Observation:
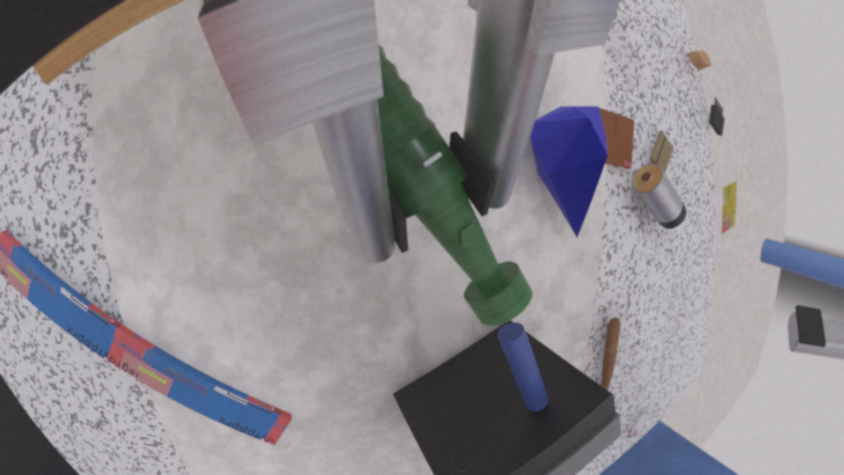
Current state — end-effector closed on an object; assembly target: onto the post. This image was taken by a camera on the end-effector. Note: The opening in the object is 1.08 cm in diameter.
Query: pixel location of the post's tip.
(510, 331)
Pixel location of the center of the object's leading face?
(505, 304)
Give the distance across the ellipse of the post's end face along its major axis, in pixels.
28 px
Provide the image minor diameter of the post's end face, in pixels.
17 px
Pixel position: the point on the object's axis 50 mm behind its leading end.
(425, 181)
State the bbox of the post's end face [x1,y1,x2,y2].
[497, 322, 524, 341]
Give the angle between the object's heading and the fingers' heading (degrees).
53°
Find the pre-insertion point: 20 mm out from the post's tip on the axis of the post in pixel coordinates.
(494, 289)
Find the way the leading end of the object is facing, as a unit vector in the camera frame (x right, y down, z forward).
[0.55, 0.80, 0.24]
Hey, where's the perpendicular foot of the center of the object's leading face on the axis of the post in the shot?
(500, 304)
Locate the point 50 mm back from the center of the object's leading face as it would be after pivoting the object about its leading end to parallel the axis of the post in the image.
(451, 170)
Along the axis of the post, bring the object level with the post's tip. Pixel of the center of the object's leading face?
(515, 332)
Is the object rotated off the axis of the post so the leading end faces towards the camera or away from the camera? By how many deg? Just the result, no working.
Towards, 4°
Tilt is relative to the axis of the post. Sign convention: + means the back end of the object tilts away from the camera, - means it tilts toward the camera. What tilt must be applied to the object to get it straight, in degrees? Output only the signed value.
-4
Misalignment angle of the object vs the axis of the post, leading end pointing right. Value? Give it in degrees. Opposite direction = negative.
10
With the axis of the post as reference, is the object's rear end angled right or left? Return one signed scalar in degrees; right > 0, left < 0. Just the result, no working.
-10
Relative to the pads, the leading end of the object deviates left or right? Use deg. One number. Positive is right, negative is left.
13
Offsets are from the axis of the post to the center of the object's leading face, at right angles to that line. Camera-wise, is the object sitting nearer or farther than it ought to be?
nearer
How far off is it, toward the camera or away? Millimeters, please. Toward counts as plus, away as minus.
+1.3 mm
